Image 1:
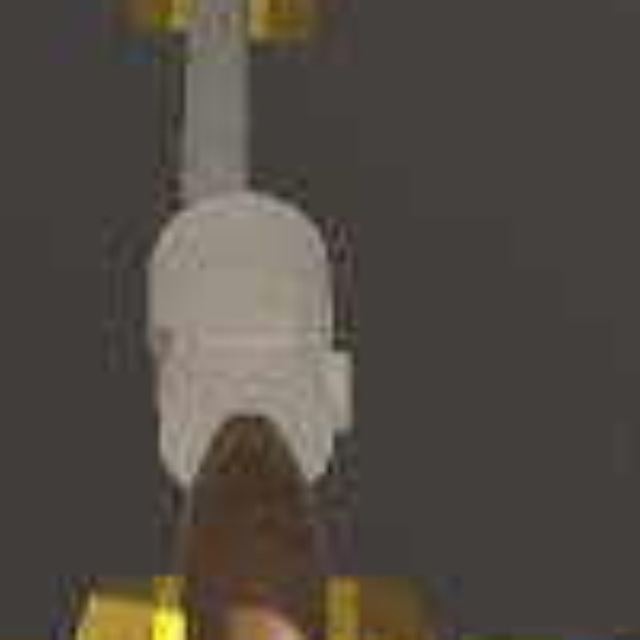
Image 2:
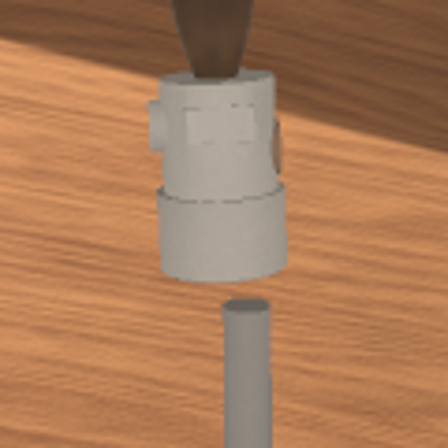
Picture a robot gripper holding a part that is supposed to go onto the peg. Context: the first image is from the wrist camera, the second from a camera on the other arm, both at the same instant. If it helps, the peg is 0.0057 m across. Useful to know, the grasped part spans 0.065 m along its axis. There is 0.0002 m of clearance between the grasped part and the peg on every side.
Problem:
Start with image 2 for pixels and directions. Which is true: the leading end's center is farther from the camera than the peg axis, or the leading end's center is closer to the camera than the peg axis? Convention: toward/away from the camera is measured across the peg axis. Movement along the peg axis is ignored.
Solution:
Farther
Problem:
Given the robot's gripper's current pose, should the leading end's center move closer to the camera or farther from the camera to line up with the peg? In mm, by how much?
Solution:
6 mm closer
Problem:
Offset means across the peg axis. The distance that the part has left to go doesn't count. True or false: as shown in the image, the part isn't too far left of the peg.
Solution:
False
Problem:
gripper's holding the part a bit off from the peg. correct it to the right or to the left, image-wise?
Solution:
to the right
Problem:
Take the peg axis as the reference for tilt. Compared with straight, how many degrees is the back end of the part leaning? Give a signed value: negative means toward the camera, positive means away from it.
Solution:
+3°
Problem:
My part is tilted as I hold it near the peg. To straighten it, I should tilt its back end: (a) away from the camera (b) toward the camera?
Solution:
b
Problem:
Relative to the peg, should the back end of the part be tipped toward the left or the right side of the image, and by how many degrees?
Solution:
Toward the right side, 2 degrees
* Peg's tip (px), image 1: (213, 187)
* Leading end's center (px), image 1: (239, 265)
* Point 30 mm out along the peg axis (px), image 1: (208, 386)
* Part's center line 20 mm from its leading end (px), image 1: (245, 410)
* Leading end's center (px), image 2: (224, 266)
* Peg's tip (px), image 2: (247, 305)
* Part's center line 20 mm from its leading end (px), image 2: (217, 105)
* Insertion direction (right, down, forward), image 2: [0.01, 0.98, 0.18]
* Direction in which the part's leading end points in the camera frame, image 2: [0.04, 0.99, 0.14]
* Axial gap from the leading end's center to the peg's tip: 3 mm
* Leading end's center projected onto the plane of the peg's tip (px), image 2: (224, 288)
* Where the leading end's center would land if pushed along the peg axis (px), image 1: (239, 248)
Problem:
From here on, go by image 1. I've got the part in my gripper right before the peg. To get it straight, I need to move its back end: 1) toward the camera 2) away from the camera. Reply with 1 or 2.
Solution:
1
